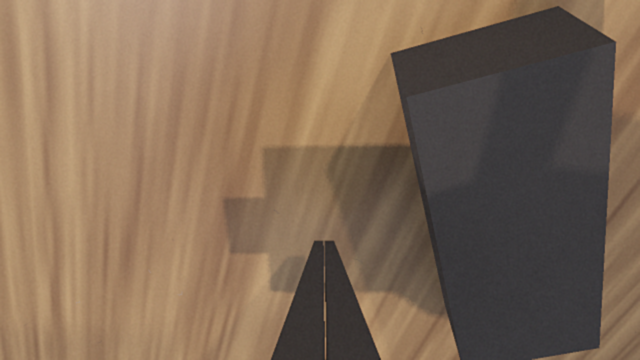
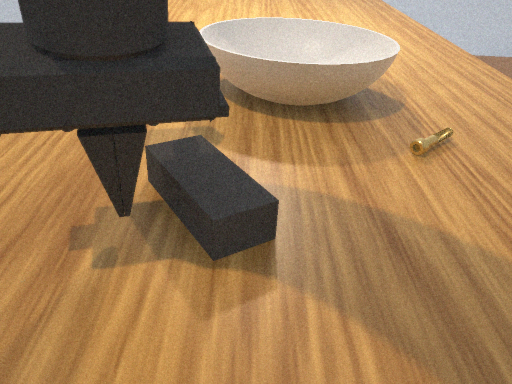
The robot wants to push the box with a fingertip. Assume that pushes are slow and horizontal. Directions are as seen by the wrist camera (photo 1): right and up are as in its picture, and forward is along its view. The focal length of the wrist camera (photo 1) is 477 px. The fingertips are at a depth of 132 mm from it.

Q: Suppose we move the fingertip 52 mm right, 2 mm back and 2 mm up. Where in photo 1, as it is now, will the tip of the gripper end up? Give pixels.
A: [515, 243]

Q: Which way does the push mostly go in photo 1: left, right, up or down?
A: right

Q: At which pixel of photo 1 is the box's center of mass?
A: [504, 213]

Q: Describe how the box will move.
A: It slides, and turns counterclockwise by about 25° (seen from above).

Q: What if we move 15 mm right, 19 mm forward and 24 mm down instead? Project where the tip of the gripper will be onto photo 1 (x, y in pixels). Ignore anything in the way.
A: [372, 318]
